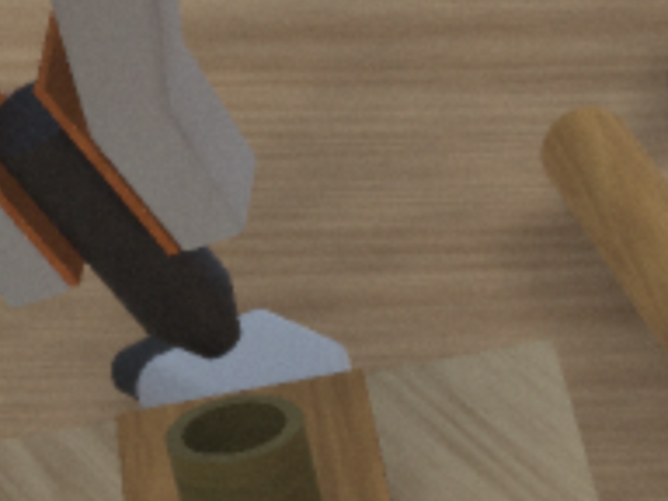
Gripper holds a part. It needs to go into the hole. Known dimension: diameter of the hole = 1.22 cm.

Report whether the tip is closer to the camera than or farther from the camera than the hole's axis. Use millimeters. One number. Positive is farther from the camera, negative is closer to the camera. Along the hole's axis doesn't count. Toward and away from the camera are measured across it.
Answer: 1.3

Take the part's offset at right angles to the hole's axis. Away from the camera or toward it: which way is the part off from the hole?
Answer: away

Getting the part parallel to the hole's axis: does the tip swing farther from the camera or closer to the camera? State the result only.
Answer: Closer

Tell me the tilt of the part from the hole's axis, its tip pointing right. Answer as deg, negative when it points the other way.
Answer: 22

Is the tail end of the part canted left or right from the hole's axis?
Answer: Left
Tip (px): (220, 341)
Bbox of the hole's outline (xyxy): [181, 402, 286, 454]
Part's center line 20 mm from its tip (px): (122, 224)
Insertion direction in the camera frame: [0.08, 0.81, 0.57]
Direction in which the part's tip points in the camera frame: [0.38, 0.56, 0.74]
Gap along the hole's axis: 10.6 mm
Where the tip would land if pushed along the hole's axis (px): (239, 421)
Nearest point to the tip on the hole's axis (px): (215, 347)
